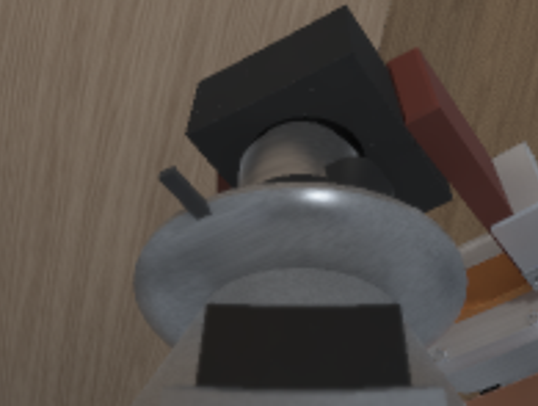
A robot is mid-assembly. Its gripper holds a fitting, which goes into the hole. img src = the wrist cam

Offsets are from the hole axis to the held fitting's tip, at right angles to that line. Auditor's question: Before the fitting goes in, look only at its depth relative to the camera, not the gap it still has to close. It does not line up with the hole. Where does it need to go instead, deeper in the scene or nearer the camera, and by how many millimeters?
Deeper in the scene, 2 mm
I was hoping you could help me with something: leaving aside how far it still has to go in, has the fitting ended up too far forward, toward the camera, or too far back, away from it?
forward
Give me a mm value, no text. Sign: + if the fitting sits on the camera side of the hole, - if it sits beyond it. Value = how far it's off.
2
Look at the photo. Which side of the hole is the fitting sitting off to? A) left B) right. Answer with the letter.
A
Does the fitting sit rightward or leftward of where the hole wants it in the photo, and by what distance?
Leftward, 1 mm
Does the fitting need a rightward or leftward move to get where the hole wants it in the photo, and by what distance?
Rightward, 1 mm
